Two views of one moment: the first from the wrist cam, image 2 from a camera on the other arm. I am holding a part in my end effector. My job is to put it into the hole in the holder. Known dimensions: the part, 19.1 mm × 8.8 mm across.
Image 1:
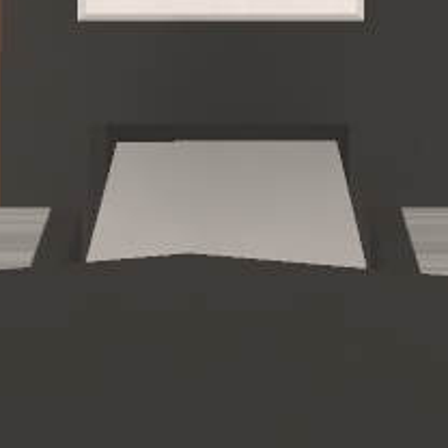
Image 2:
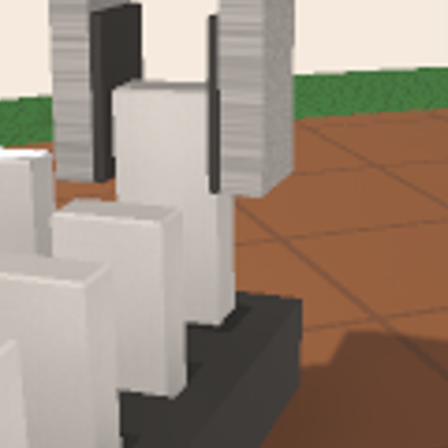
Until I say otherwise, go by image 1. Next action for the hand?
It's lined up and straight, so push it straight in.
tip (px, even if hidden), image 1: (226, 189)
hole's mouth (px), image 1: (225, 203)
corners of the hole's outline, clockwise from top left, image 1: (89, 124), (362, 124), (363, 282), (88, 282)
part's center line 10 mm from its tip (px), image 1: (226, 236)
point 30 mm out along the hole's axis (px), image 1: (220, 383)
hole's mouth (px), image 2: (181, 311)
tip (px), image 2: (178, 312)
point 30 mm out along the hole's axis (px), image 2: (178, 157)
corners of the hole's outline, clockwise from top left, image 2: (108, 317), (137, 291), (253, 306), (230, 333)
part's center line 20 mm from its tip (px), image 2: (175, 211)
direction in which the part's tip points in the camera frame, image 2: [0.02, 0.91, 0.42]
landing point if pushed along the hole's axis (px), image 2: (178, 313)
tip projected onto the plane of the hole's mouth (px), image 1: (226, 189)
